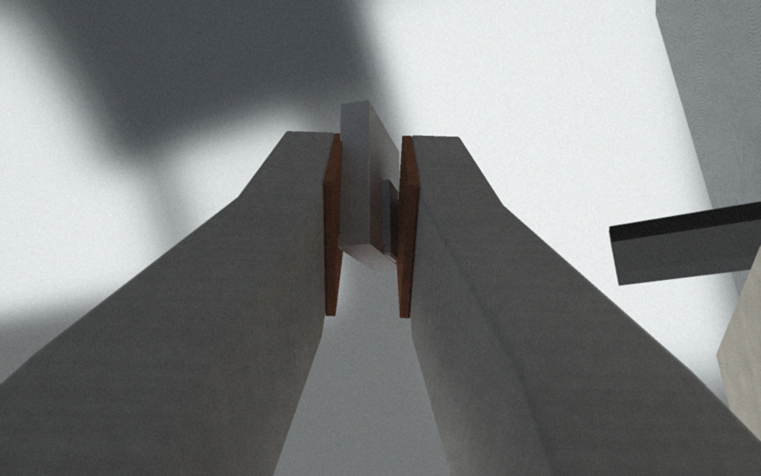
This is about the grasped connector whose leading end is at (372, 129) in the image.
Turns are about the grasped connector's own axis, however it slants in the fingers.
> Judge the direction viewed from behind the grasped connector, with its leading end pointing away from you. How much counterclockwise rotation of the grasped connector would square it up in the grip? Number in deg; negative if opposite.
-16
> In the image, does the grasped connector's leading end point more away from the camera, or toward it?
Away
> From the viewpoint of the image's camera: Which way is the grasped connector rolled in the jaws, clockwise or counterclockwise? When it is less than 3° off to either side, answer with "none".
Counterclockwise
